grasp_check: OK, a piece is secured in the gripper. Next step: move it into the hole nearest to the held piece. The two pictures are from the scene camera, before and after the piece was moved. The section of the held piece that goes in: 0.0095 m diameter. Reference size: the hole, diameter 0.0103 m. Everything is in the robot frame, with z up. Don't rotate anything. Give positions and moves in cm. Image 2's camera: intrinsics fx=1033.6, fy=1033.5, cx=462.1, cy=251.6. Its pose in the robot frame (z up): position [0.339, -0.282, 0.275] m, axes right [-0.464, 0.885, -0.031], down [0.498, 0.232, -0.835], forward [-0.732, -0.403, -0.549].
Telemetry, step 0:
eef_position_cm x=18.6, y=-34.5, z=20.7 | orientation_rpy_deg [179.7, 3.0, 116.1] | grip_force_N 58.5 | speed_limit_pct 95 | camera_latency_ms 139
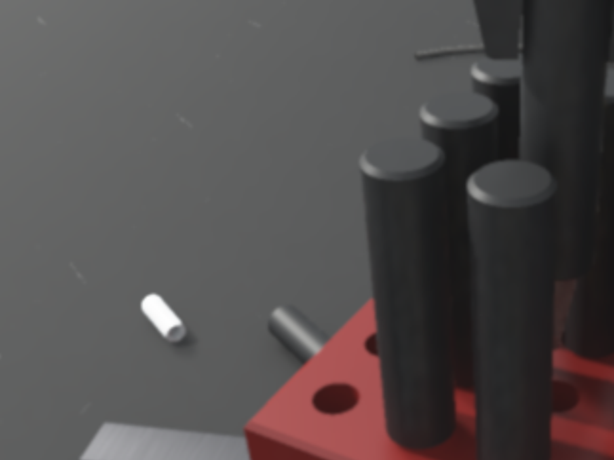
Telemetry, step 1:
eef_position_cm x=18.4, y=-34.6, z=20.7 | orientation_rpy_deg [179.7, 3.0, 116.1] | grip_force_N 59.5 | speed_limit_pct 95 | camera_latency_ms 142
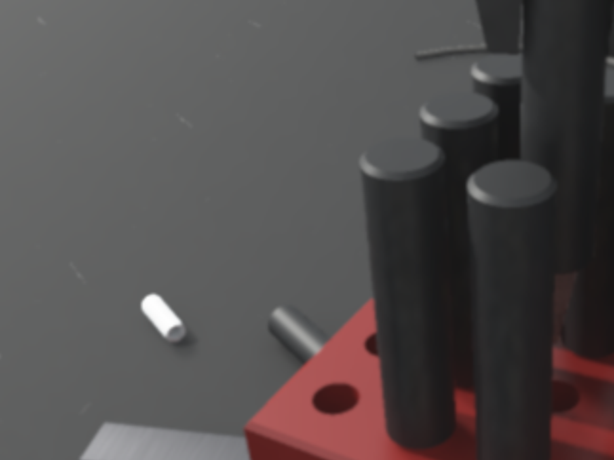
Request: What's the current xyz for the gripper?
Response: x=18.4, y=-34.6, z=20.7
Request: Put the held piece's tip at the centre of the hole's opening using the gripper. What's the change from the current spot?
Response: x=0.1, y=0.1, z=-1.3
